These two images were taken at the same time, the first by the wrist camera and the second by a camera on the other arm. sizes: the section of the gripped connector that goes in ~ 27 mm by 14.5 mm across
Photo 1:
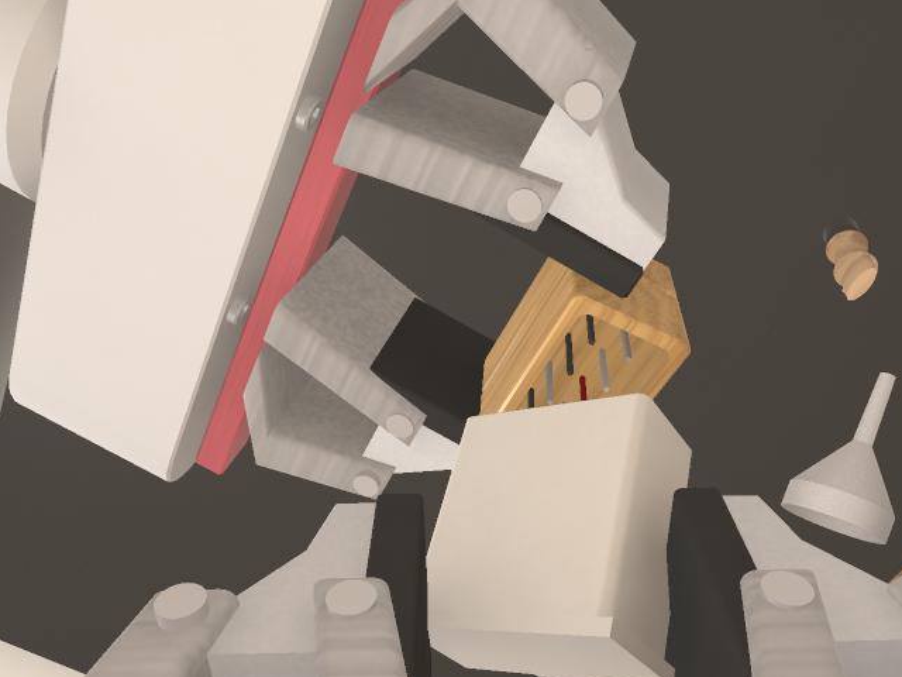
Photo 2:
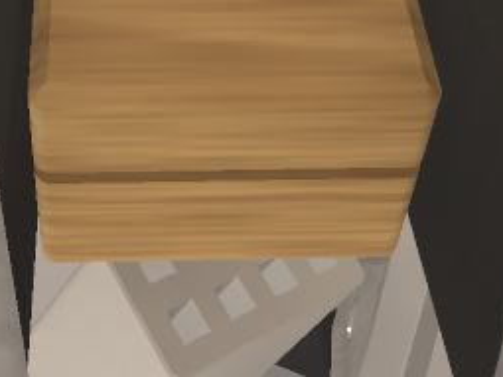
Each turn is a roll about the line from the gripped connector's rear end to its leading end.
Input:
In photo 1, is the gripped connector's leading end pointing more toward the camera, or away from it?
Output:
away

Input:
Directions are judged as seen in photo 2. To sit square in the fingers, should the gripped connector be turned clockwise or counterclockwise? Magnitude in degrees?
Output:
counterclockwise, 35 degrees

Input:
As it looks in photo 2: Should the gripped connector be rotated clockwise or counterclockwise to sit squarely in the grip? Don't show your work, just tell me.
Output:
counterclockwise

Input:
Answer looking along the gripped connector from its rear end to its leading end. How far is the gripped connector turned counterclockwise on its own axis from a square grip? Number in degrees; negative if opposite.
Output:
35

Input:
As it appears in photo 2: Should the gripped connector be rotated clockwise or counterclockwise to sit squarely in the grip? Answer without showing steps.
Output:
counterclockwise
